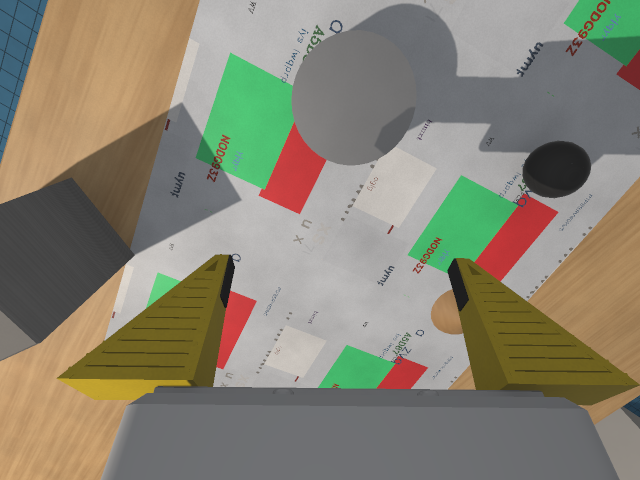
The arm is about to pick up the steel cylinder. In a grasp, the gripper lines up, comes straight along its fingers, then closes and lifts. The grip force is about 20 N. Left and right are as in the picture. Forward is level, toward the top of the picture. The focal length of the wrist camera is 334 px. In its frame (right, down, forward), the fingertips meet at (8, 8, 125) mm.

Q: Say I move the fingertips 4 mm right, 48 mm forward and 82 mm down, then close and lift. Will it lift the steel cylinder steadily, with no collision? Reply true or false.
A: true

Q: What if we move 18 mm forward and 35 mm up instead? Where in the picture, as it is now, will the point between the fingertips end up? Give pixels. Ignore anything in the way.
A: (353, 268)

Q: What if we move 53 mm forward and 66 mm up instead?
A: (387, 146)

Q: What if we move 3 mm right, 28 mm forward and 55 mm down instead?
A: (341, 158)

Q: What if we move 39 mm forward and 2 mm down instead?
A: (345, 155)
